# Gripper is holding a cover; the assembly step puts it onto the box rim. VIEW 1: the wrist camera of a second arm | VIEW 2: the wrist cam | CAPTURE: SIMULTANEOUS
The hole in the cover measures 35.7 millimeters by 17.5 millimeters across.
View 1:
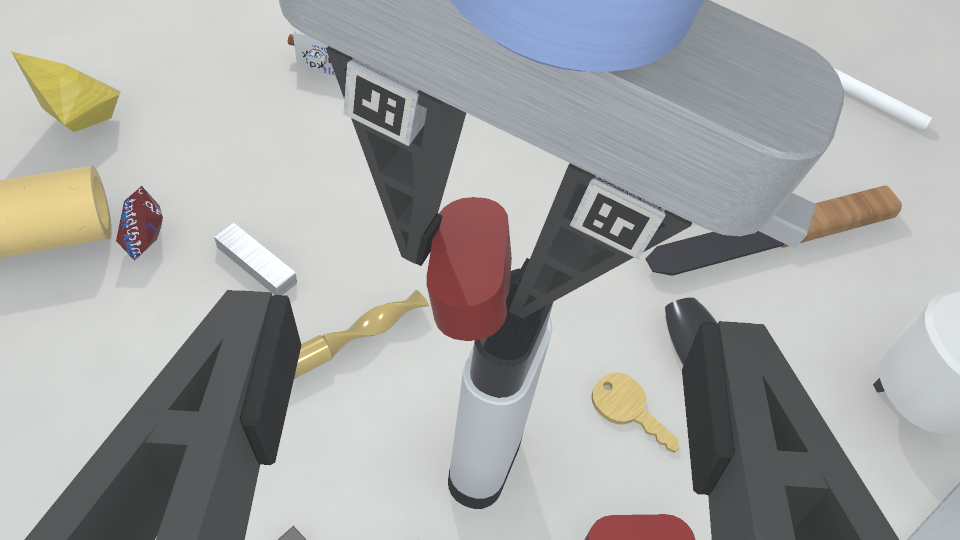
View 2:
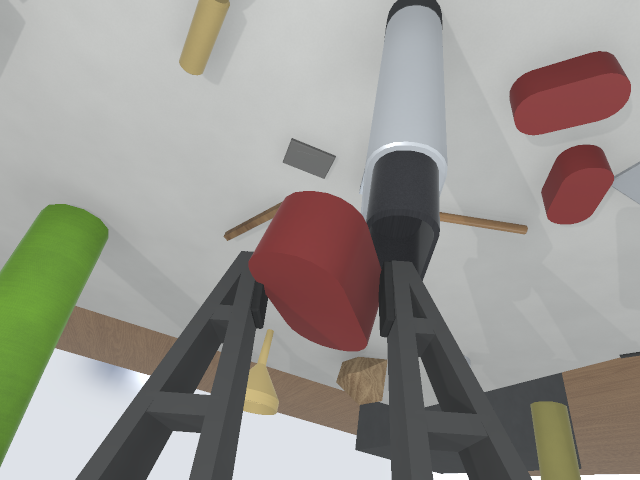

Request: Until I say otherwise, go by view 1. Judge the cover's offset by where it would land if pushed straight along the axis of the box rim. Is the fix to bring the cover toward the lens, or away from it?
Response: Toward the lens, 6.2 mm.
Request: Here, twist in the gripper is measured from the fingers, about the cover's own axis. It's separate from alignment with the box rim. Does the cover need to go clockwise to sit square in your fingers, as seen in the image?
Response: Yes
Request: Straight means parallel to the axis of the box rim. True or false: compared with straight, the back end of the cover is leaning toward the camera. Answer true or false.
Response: false
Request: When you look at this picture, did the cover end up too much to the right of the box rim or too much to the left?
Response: left
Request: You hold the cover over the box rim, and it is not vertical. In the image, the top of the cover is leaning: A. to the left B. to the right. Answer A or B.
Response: A
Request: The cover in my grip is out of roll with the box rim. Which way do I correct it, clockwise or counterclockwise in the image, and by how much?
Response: Clockwise, by 17°.
